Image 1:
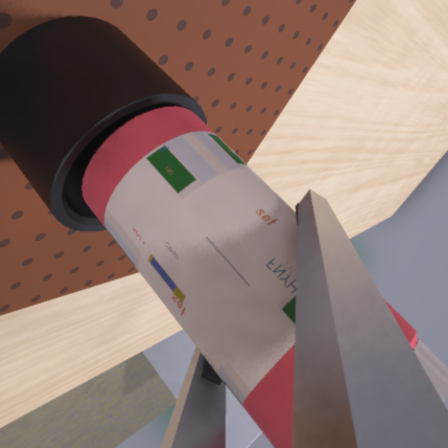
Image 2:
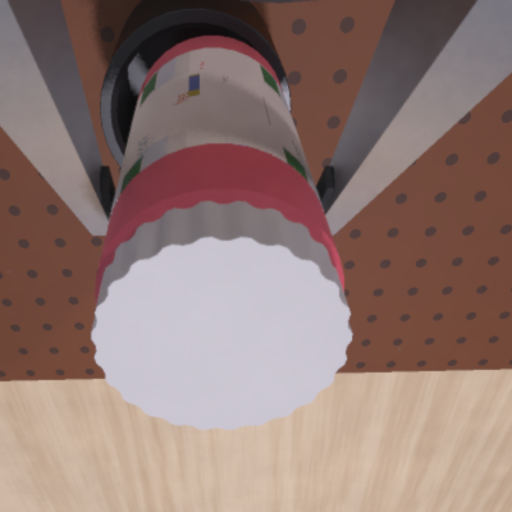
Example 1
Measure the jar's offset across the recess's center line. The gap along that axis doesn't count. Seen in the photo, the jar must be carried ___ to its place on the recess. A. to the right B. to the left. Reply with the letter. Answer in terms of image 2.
B
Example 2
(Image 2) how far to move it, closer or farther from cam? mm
farther, 1.2 mm
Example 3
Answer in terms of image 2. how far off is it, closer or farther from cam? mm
closer, 1.2 mm
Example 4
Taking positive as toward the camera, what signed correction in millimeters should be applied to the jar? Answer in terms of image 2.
-1.2 mm
